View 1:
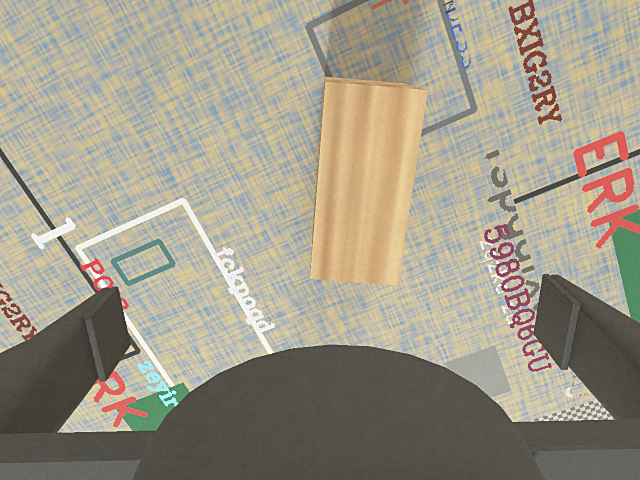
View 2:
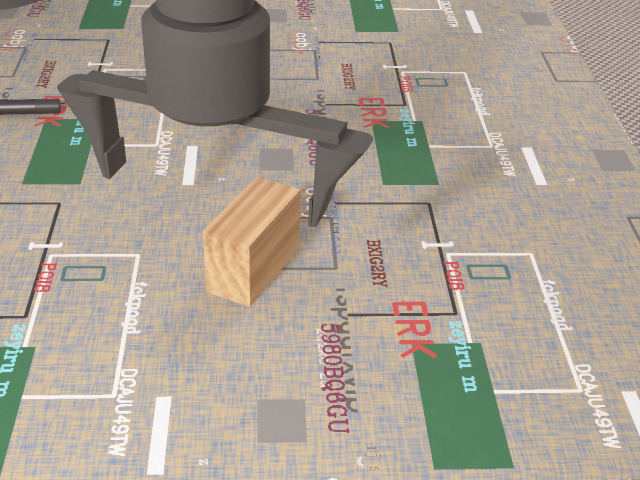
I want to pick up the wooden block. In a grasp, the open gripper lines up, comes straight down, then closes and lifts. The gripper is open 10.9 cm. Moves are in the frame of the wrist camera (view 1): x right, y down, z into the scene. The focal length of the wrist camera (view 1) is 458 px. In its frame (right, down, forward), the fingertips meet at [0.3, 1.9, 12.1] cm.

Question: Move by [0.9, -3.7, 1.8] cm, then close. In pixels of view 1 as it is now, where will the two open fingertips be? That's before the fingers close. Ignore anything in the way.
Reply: [180, 186] and [539, 174]

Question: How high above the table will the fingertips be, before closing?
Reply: 3.6 cm

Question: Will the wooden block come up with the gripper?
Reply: Yes

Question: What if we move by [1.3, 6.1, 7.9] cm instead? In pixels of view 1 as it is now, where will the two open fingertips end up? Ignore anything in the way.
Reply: [231, 425] and [480, 419]

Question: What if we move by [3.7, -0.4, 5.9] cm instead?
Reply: [281, 281] and [559, 273]
